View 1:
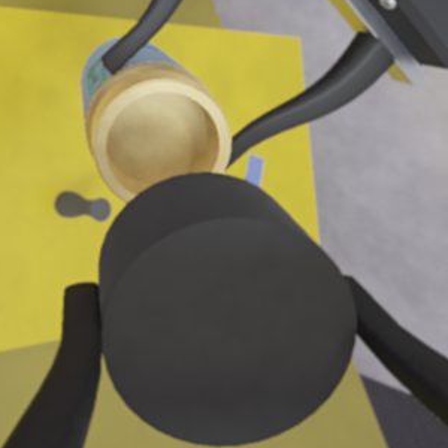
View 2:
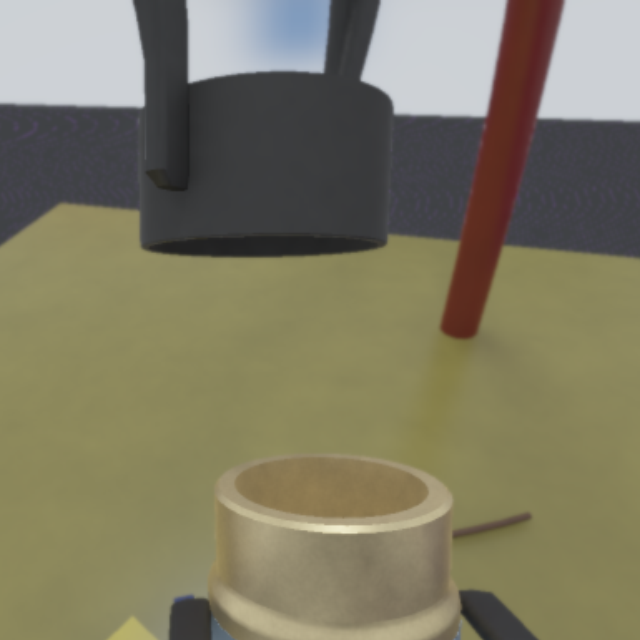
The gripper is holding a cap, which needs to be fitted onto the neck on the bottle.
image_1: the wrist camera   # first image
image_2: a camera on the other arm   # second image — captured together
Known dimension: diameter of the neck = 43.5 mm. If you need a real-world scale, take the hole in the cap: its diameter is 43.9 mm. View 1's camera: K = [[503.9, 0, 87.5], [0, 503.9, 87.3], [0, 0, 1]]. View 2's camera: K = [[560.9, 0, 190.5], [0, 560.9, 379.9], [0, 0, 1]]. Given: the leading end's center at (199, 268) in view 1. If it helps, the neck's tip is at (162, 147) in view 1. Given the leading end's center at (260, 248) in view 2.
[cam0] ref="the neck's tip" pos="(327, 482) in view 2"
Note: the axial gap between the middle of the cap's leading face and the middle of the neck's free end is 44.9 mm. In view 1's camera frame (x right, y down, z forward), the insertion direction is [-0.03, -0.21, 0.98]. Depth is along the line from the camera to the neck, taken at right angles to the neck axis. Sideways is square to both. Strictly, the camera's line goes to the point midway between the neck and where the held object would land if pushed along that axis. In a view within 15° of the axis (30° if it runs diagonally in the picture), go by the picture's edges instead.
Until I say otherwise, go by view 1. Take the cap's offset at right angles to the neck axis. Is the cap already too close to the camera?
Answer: No
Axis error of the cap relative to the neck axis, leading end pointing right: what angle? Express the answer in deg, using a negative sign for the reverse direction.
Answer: 0
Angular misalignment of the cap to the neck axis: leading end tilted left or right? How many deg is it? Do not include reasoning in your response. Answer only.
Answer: 0°
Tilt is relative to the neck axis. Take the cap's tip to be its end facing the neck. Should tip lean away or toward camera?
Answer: toward
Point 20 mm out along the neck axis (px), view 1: (176, 171)
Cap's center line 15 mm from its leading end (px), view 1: (216, 308)
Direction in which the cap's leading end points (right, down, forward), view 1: [-0.01, -0.18, 0.98]
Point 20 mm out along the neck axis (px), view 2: (327, 379)
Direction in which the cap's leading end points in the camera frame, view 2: [0.00, 0.99, 0.14]
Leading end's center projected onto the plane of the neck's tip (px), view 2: (264, 470)
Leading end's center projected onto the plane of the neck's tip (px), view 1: (164, 189)
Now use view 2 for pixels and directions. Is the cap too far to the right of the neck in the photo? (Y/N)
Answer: N
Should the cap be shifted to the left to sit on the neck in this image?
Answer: No
